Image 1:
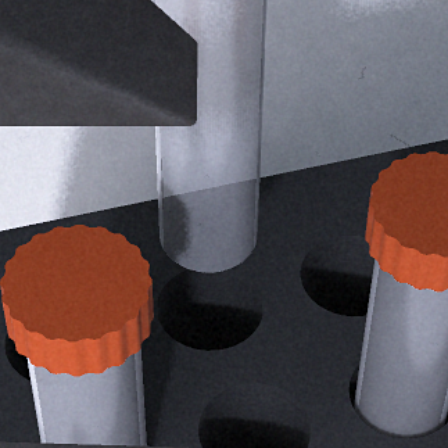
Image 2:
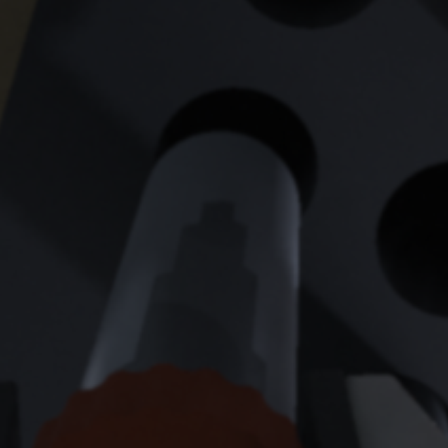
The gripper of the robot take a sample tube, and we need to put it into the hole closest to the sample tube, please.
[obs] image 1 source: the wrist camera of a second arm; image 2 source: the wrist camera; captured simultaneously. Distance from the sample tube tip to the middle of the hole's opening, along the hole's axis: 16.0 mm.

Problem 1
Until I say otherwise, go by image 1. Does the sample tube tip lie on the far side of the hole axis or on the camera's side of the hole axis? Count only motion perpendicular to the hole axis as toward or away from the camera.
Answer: Far side

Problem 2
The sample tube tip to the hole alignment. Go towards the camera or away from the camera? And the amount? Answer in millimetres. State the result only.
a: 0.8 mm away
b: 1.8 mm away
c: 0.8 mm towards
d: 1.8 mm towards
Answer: c

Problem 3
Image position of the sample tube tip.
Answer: (208, 238)

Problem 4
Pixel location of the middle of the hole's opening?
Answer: (210, 307)

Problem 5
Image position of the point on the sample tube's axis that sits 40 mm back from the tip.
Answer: (208, 38)

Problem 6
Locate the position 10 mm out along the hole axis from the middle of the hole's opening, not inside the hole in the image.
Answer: (210, 267)

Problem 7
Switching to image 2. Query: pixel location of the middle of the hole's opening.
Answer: (235, 168)

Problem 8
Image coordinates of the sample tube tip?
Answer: (221, 205)

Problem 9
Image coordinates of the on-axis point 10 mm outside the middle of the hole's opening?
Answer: (232, 192)

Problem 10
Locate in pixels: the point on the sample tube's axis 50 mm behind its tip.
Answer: (191, 383)

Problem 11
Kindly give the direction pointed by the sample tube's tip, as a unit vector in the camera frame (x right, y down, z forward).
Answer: [0.06, -0.26, 0.96]

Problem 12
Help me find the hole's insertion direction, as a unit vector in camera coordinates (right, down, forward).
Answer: [0.05, -0.26, 0.96]

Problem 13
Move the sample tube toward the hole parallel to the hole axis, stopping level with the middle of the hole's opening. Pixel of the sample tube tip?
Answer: (227, 166)

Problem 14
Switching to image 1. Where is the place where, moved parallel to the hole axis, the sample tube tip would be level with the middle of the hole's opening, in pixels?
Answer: (208, 303)

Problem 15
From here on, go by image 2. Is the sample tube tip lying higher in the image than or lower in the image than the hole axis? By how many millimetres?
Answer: Higher, 0.2 mm
